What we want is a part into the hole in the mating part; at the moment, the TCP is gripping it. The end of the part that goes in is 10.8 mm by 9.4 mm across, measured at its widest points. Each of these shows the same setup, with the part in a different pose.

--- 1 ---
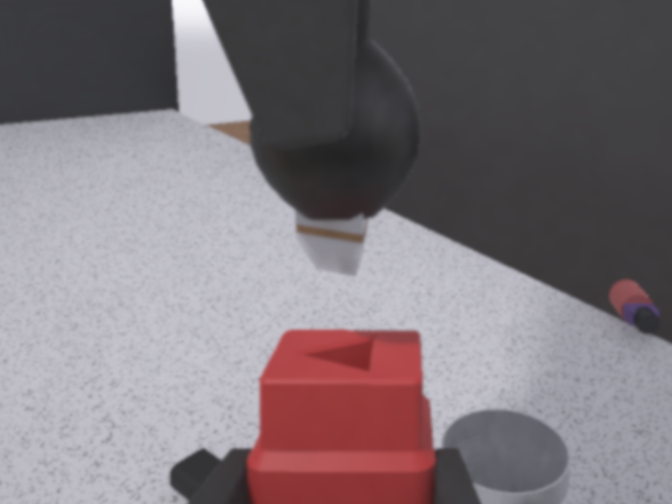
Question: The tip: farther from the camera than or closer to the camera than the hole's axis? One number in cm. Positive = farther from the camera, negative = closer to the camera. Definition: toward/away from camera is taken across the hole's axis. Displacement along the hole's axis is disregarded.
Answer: -0.17
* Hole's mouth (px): [346, 352]
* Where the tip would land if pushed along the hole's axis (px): [344, 356]
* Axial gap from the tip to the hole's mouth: 1.21 cm

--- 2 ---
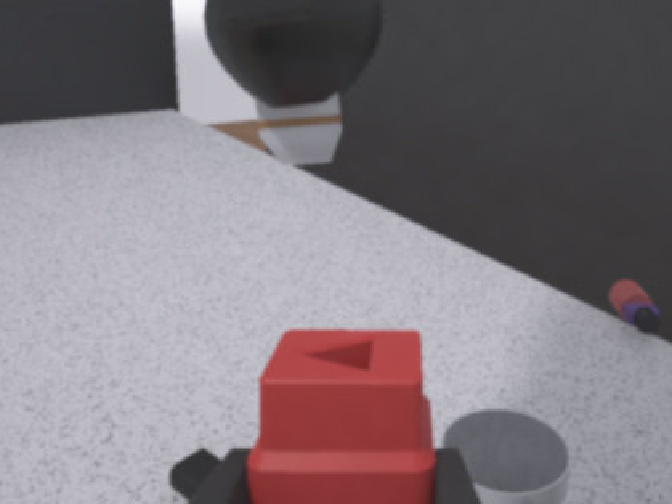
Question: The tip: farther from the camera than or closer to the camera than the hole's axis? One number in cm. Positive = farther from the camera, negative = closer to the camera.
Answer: -0.07
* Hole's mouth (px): [346, 352]
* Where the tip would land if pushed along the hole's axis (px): [311, 355]
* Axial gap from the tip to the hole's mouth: 2.65 cm

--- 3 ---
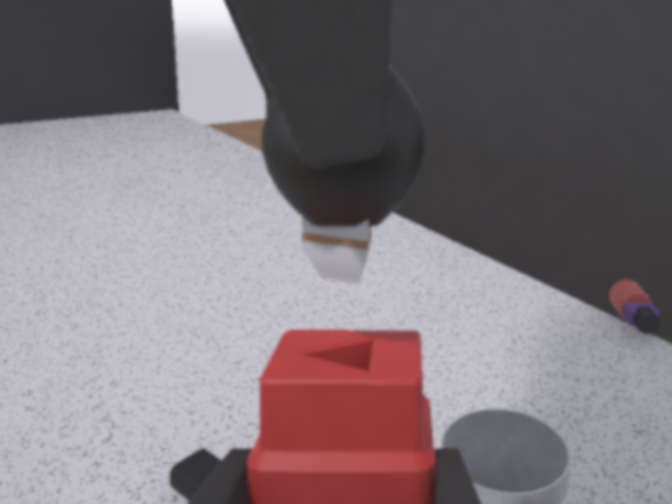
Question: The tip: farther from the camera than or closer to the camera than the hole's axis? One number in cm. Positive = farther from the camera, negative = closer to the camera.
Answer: 0.02
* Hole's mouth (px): [346, 352]
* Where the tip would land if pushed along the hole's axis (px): [347, 351]
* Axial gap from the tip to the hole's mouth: 1.03 cm

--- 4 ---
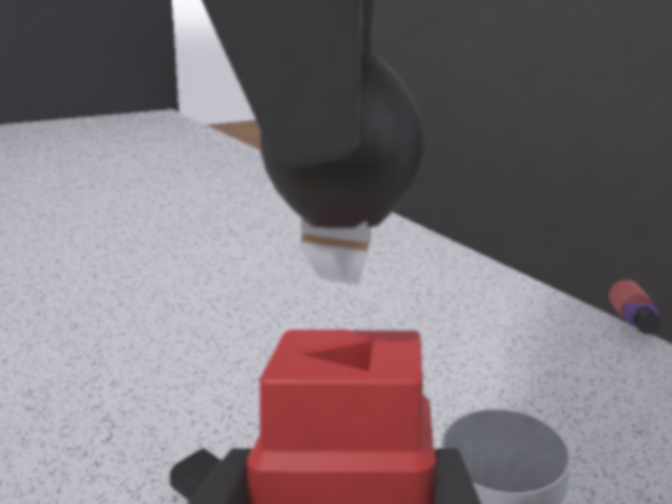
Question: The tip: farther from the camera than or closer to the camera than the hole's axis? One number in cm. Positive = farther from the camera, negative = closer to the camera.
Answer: 0.00
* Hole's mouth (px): [346, 352]
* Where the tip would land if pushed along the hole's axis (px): [346, 352]
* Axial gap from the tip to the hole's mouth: 1.02 cm

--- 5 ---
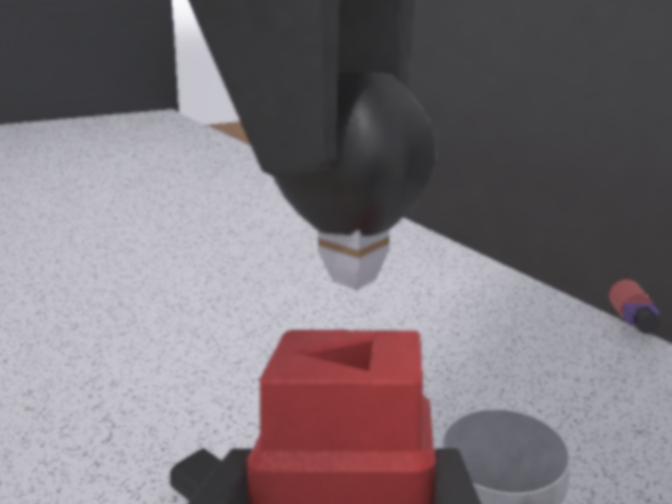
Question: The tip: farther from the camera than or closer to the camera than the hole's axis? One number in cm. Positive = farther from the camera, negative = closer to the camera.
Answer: 0.50
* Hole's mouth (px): [346, 352]
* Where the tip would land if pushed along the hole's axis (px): [355, 338]
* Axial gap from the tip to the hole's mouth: 0.81 cm
